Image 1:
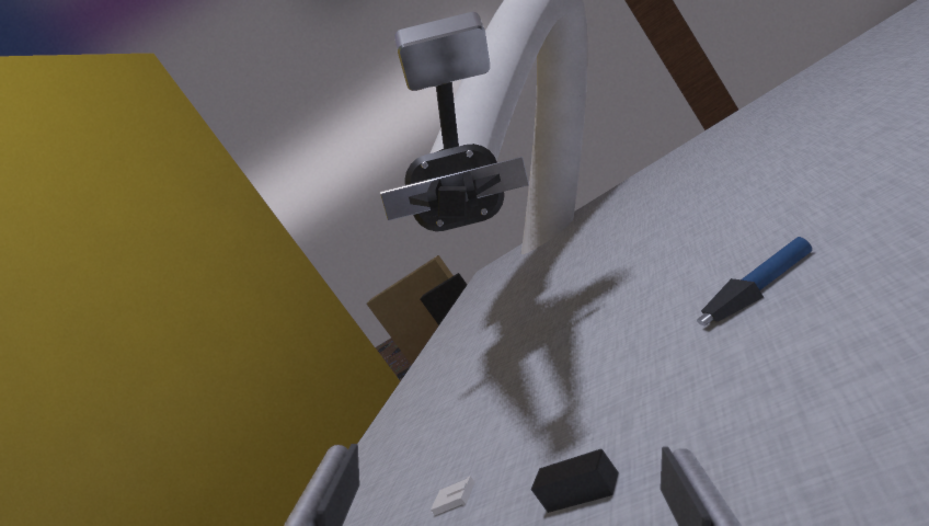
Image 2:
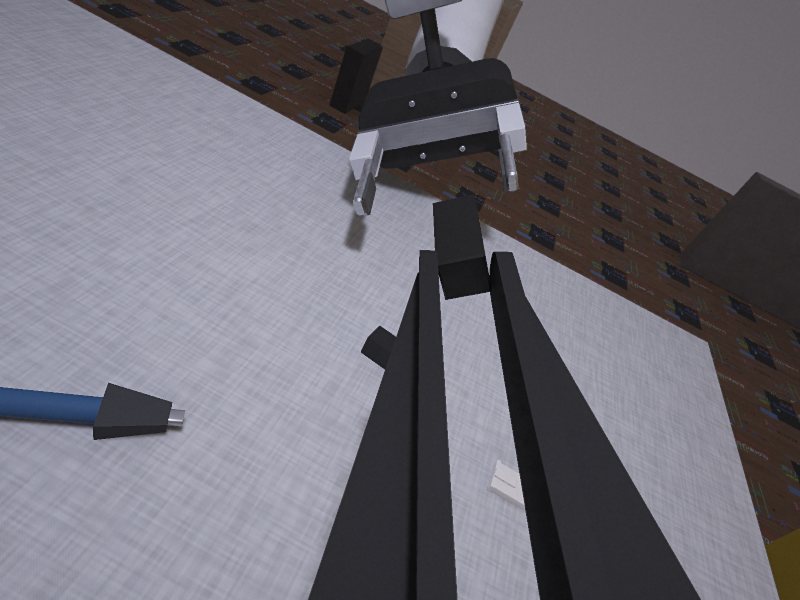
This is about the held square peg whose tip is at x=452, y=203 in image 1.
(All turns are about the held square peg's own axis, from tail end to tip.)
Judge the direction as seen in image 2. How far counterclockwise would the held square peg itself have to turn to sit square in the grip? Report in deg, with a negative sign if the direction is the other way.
-15
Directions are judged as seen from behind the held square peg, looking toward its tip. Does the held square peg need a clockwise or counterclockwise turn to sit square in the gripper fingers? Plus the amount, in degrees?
Clockwise, 15°
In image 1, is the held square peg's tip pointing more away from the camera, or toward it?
Toward
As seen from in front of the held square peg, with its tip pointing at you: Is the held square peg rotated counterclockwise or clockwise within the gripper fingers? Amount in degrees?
Clockwise, 15°
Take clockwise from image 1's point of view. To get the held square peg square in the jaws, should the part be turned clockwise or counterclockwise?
Counterclockwise
